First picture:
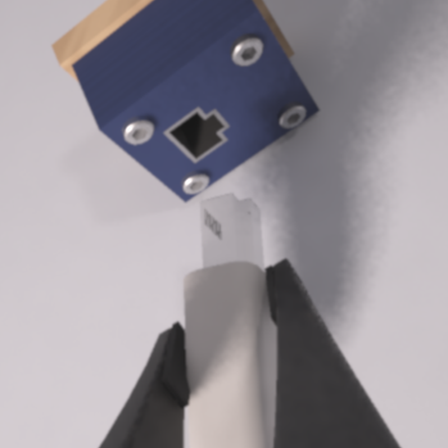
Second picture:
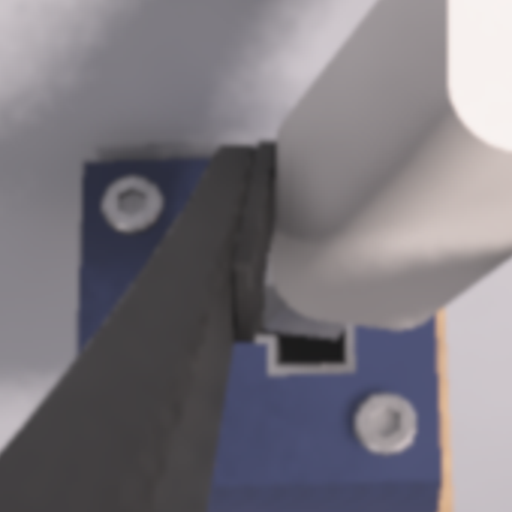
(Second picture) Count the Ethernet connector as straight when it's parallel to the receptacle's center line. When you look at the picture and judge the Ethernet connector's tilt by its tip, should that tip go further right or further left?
The tip should go further right.
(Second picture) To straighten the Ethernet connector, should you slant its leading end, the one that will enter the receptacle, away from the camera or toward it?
toward
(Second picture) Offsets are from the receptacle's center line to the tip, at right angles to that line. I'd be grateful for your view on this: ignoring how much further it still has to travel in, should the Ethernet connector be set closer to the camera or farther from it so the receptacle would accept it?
farther
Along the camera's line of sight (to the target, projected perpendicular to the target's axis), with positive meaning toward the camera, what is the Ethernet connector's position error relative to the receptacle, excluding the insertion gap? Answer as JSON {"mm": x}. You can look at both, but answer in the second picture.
{"mm": 4}
